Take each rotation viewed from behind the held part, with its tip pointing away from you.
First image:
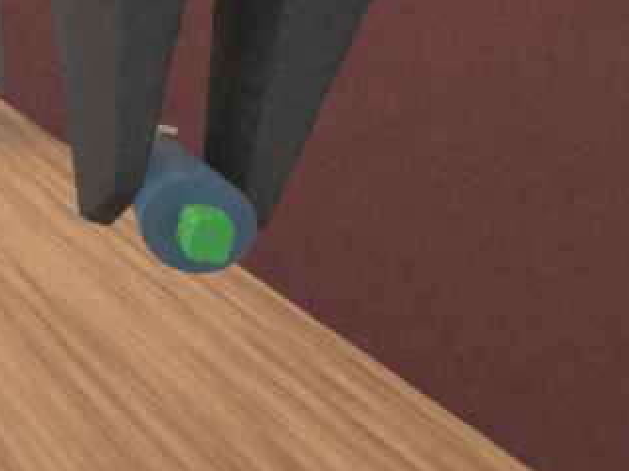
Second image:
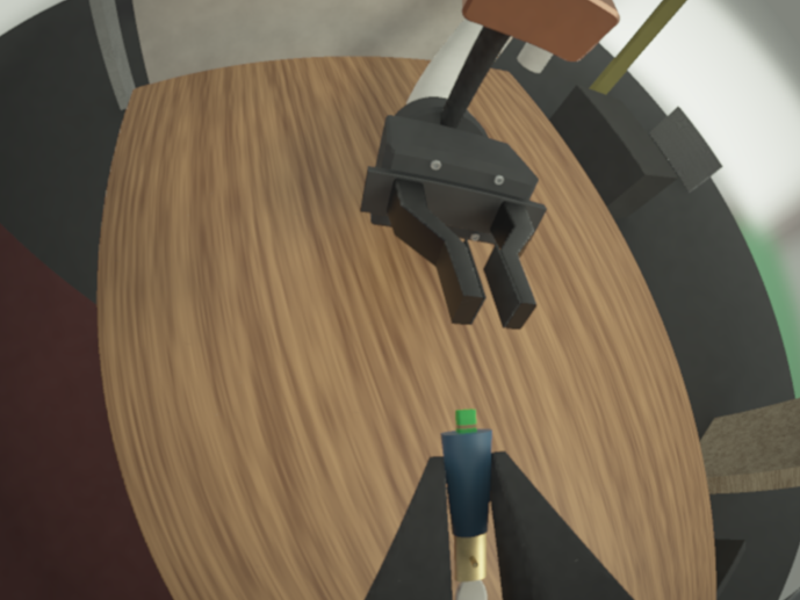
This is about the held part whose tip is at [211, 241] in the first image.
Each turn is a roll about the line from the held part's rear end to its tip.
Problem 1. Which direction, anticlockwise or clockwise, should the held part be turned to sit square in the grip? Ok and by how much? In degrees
7.6 degrees anticlockwise
